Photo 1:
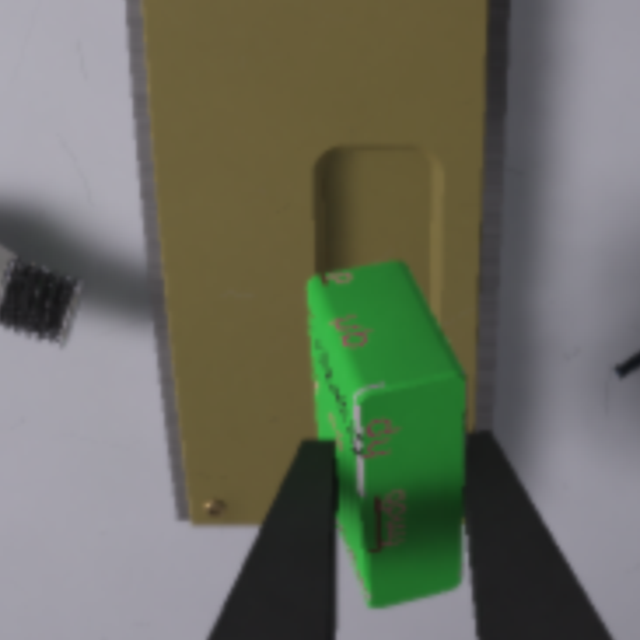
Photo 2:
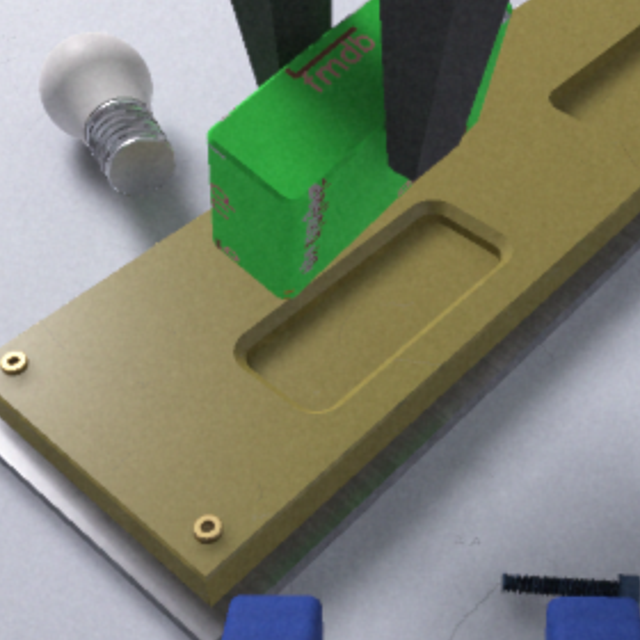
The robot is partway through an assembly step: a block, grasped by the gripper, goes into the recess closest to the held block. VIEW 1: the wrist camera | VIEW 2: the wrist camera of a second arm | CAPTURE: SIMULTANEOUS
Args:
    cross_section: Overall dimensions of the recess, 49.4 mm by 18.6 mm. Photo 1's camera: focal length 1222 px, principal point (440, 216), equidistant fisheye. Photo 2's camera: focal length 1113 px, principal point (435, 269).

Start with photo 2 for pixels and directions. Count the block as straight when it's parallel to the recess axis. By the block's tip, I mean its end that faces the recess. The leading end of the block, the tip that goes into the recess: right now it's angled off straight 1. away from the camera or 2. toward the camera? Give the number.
1

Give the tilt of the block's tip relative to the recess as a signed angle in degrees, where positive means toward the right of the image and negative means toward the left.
-6°

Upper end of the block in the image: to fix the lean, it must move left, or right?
left

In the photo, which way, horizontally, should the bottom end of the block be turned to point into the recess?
Right

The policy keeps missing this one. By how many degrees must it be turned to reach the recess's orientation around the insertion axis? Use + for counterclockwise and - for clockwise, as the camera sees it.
-2°

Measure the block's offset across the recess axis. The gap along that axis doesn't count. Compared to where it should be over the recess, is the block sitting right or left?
left

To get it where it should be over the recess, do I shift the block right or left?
right
